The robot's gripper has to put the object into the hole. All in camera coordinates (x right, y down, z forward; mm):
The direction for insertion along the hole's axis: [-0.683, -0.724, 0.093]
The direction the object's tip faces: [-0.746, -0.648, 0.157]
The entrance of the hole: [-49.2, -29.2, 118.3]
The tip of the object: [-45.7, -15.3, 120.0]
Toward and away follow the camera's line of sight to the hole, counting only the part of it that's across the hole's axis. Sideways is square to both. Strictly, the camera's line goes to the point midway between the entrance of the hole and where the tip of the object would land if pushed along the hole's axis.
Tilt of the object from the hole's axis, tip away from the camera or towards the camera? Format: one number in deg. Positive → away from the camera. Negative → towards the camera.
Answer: +5
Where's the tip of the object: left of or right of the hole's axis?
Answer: left
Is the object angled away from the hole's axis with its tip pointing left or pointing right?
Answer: left
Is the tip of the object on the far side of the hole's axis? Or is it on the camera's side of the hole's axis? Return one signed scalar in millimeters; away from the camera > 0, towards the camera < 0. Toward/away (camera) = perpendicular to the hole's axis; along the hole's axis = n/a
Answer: +3.9
